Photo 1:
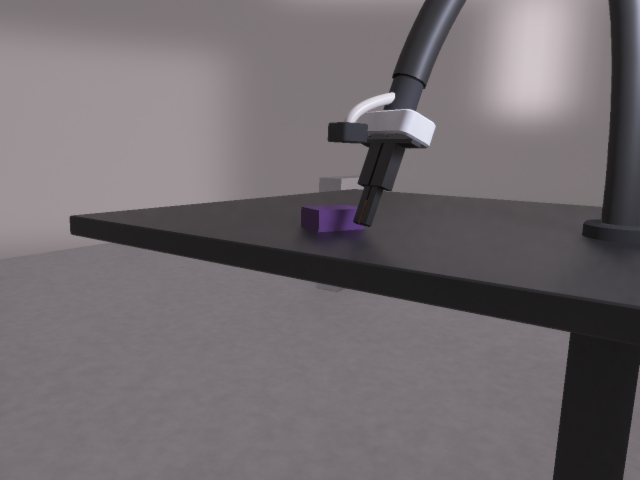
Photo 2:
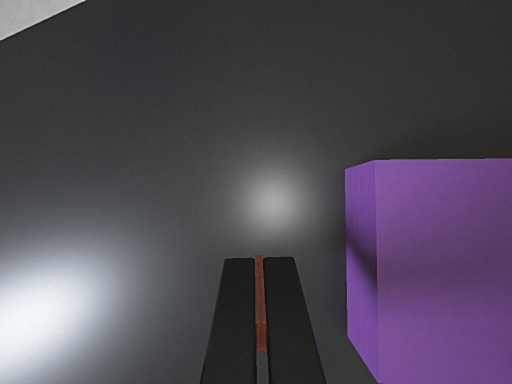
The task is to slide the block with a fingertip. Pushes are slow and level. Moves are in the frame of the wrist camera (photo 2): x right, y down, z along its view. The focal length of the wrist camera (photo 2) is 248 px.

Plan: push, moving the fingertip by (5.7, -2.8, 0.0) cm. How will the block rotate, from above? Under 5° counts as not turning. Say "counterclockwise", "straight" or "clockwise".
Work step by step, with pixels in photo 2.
The push goes from (259, 266) to (399, 197).
In photo 2, it goes mostly right.
The center of mass is at (419, 259).
The push's line passes above the center of mass.
Pushing right, above the center of mass, turns it clockwise.
Answer: clockwise

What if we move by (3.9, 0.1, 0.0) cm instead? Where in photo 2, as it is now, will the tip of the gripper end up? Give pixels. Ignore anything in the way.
(355, 268)
